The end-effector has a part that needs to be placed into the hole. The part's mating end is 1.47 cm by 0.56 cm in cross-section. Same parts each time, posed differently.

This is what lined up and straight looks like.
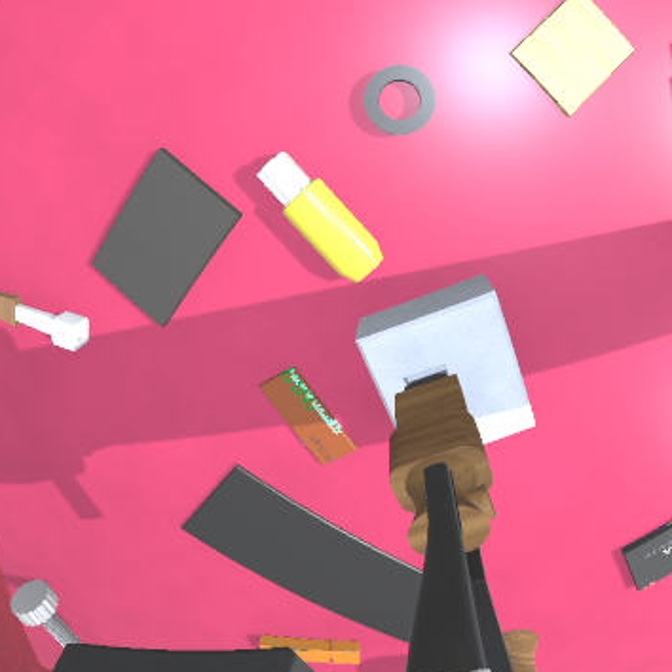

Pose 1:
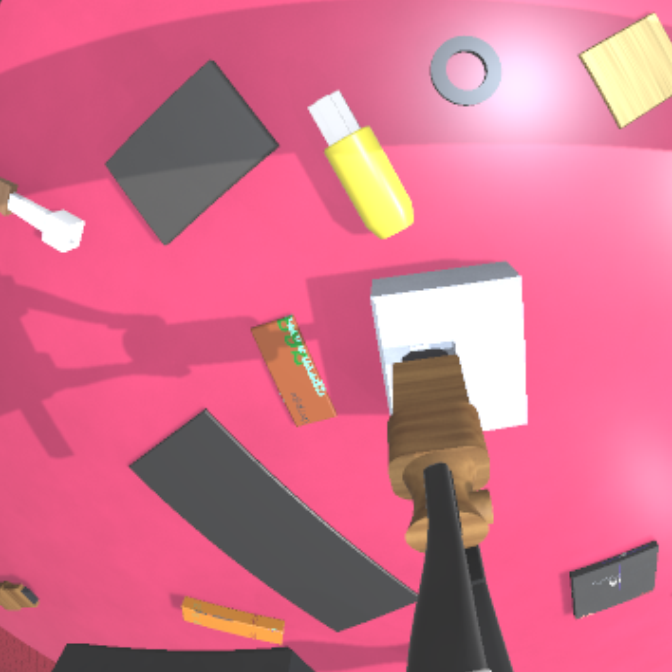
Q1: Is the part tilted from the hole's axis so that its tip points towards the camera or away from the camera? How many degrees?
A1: towards, 9°
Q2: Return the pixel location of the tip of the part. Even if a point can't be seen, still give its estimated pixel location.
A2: x=424, y=353
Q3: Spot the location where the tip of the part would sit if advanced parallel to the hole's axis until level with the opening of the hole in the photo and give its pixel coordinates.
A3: x=424, y=352

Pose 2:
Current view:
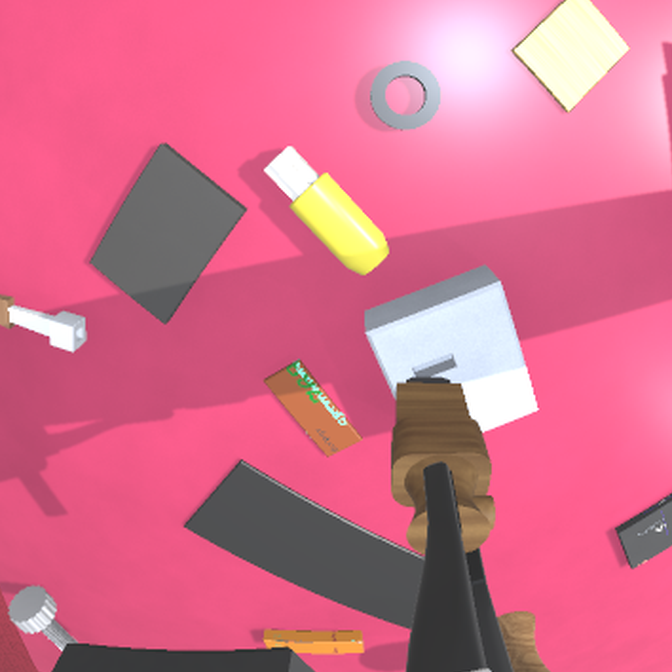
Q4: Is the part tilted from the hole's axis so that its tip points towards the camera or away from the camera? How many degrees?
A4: away, 2°
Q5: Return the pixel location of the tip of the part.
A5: x=426, y=380
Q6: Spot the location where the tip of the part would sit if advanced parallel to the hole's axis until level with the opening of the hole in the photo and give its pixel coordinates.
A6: x=424, y=371

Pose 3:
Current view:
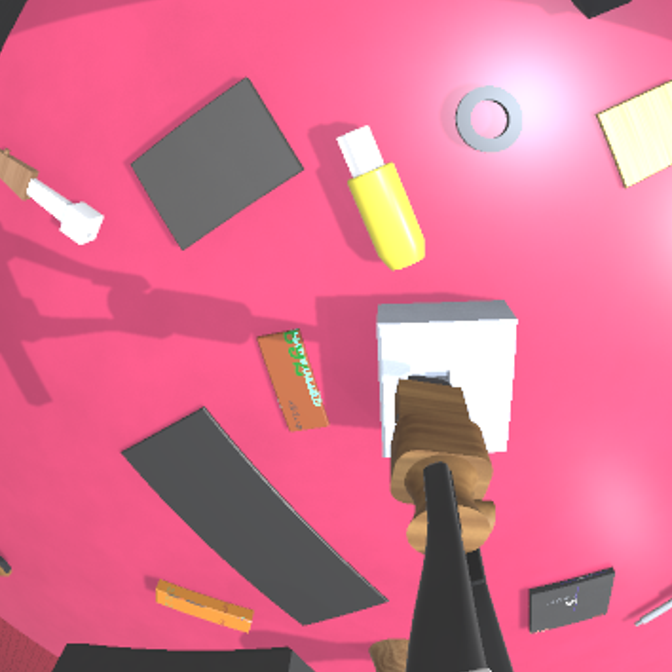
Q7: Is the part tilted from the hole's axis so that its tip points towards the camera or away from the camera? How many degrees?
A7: 0°
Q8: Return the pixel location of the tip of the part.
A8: x=426, y=380
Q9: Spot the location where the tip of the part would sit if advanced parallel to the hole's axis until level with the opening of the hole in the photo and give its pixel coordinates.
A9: x=425, y=370

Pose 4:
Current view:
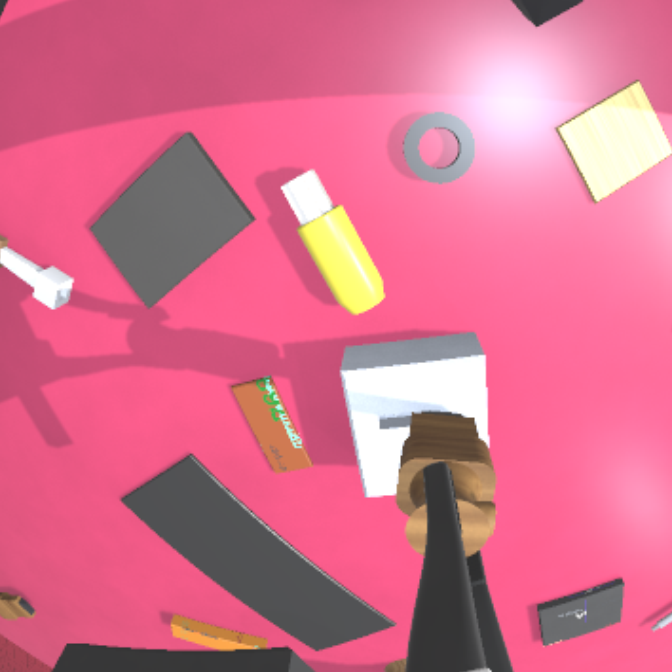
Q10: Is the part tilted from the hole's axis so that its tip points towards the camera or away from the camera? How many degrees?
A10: away, 12°
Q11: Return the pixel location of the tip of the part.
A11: x=441, y=415
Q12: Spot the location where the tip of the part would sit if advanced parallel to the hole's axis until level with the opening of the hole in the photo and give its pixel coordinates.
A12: x=441, y=414

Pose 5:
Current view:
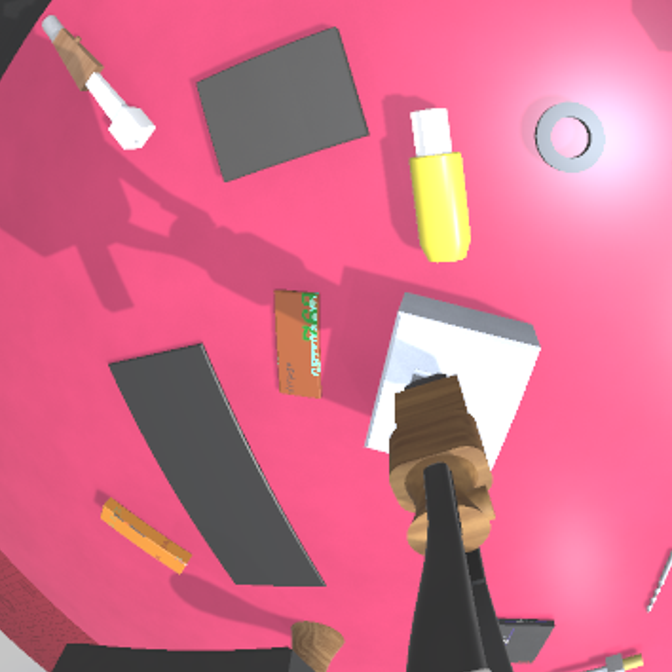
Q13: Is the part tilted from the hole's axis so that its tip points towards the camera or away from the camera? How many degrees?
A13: away, 1°
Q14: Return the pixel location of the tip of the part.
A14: x=426, y=381
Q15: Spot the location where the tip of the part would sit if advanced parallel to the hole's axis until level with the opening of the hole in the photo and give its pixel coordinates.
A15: x=427, y=379

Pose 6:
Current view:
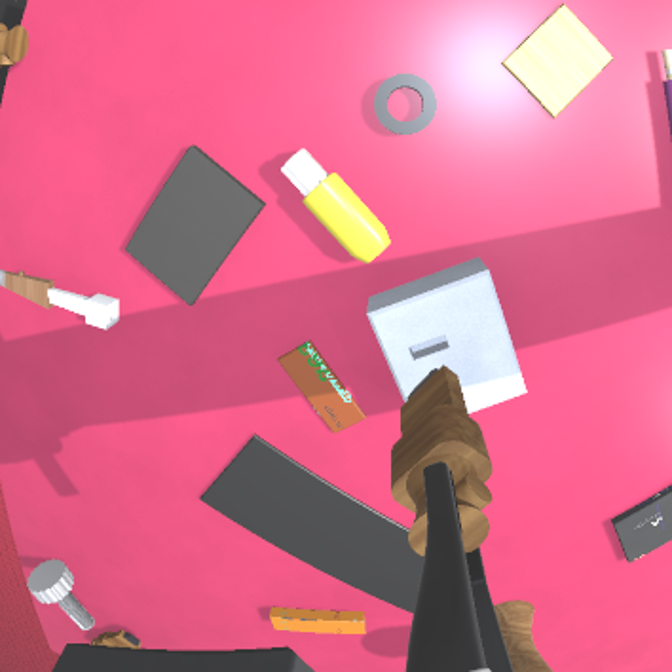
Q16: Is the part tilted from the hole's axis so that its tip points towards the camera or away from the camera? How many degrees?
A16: 0°
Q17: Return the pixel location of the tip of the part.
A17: x=427, y=381
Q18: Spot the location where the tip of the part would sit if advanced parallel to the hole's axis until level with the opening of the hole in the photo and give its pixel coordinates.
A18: x=422, y=349
